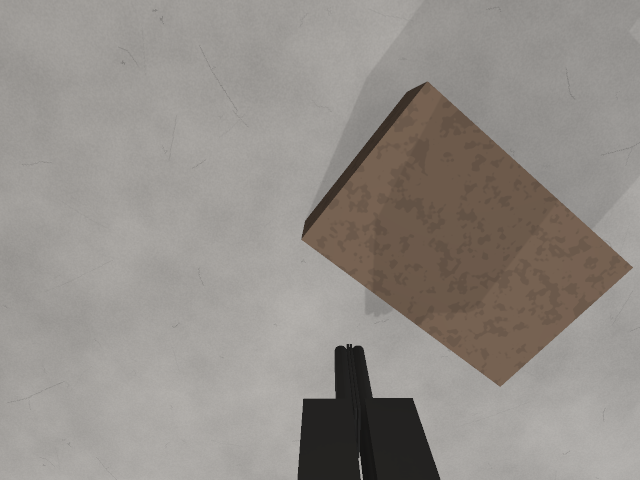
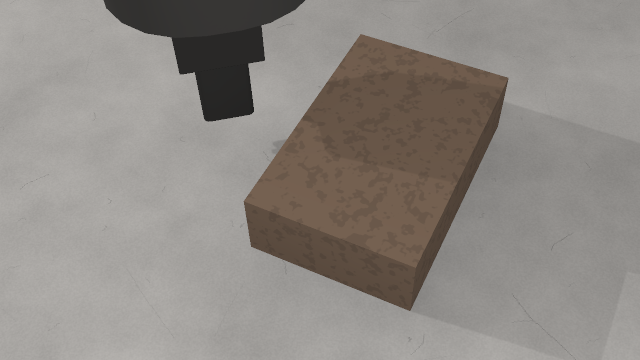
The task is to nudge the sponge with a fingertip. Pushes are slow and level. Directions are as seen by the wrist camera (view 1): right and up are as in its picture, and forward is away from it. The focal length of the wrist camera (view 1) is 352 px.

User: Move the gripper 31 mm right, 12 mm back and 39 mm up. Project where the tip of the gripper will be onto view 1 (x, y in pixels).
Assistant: (429, 276)

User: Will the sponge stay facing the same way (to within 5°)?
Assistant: Yes.

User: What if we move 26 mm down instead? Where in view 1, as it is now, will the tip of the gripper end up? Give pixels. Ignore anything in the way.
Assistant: (348, 426)
